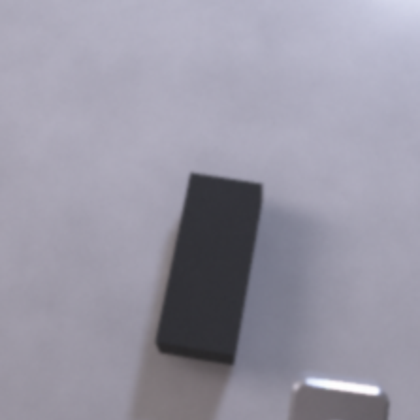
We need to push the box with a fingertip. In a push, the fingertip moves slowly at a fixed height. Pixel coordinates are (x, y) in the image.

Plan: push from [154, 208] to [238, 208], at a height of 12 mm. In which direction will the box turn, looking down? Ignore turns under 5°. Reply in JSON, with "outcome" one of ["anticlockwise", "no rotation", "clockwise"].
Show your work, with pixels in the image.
In the image, it goes mostly right.
The center of mass is at [211, 267].
The push's line passes above the center of mass.
Pushing right, above the center of mass, turns it clockwise.
Answer: {"outcome": "clockwise"}
